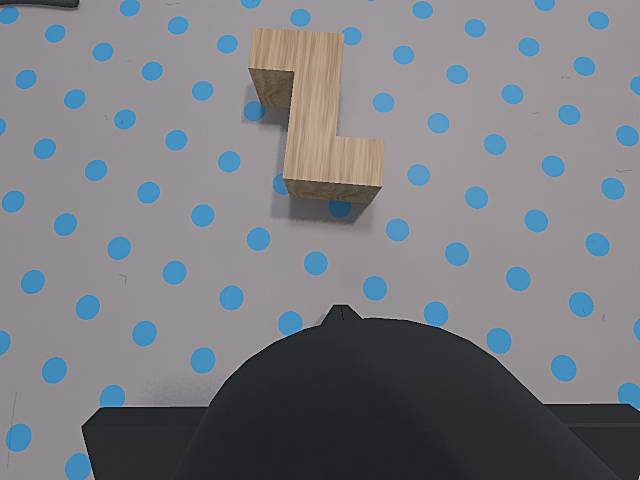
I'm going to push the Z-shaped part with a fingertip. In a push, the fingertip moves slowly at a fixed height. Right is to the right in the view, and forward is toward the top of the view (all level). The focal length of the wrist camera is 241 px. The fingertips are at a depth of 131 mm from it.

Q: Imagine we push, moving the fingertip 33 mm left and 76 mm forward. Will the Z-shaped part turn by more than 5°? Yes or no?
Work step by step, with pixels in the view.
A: The push goes from (340, 310) to (282, 176).
In the view, it goes mostly up.
The center of mass is at (315, 120).
The push's line passes left of the center of mass.
Pushing up, left of the center of mass, turns it clockwise.
Answer: Yes
